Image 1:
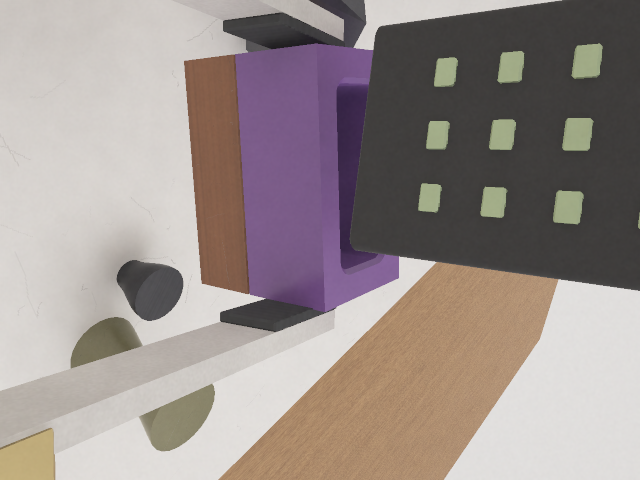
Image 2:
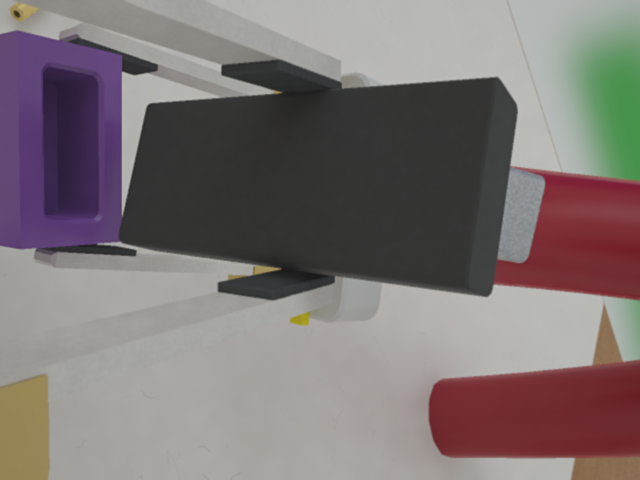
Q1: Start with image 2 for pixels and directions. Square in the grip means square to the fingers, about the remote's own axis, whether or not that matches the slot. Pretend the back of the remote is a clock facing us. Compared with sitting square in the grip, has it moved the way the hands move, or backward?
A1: It has moved the way the hands move, 15°.
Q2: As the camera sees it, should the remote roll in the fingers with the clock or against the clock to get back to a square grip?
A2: against the clock
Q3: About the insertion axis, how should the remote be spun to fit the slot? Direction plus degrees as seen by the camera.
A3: CCW 15°
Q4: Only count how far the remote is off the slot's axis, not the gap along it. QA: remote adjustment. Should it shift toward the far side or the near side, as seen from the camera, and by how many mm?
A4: Near side, 16.6 mm
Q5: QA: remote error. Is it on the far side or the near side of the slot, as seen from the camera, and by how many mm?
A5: Far side, 16.6 mm
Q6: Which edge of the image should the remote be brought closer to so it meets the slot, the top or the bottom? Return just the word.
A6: top
